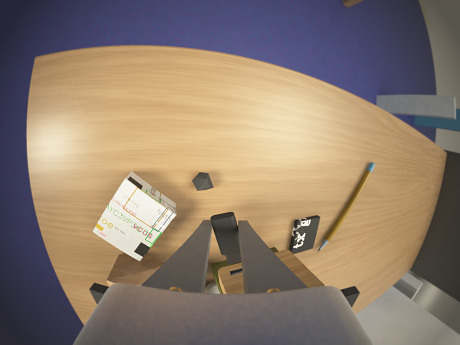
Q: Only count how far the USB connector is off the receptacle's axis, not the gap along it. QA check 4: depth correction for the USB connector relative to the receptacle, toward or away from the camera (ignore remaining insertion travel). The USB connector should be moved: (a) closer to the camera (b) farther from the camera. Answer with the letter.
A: a

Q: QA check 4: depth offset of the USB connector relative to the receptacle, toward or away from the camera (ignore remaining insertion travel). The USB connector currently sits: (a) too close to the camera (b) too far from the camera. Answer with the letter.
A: b

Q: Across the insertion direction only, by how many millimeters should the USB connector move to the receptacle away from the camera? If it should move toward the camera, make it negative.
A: -3.8 mm

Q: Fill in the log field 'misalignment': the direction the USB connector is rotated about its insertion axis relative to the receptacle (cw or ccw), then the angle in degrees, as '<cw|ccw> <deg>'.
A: cw 16.2

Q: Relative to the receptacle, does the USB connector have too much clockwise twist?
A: Yes.

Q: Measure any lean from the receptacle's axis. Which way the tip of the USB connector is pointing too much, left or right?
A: It points too much to the right.

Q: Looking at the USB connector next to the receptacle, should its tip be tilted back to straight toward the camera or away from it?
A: Its tip should be tilted back toward the camera.

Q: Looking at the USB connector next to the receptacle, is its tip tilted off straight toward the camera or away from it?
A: Its tip is tilted off away from the camera.
